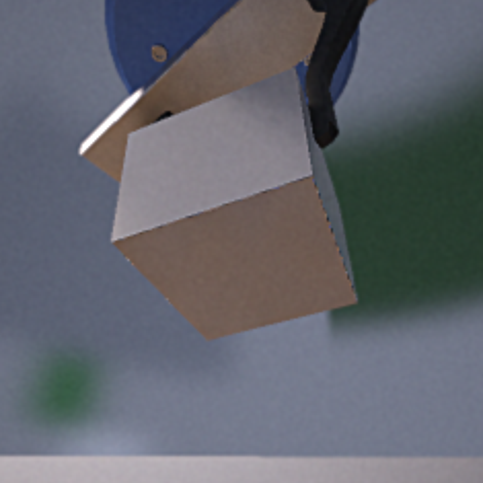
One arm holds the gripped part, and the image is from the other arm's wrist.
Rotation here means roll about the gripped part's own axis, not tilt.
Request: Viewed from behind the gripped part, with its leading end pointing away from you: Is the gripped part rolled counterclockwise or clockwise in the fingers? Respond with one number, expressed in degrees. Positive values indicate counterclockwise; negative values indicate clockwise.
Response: 18.0
